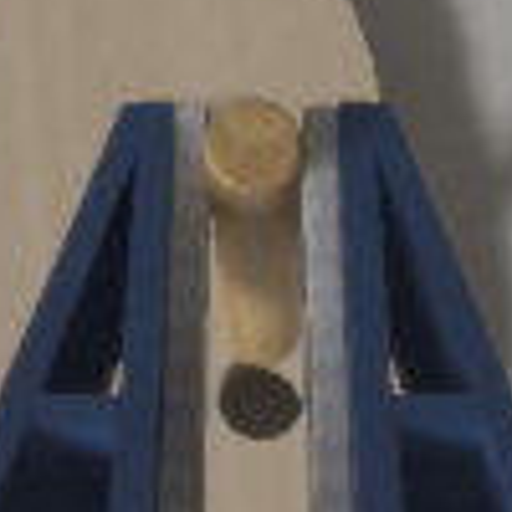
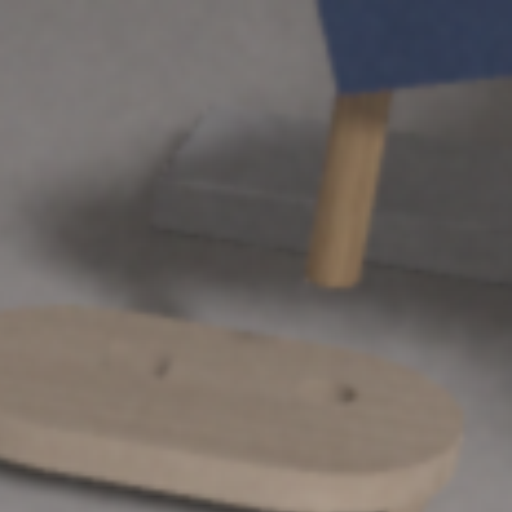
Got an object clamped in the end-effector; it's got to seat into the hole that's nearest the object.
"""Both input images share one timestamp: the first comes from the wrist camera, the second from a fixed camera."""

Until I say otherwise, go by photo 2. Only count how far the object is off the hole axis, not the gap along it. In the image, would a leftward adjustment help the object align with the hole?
No
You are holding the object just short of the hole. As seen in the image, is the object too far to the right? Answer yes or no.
No
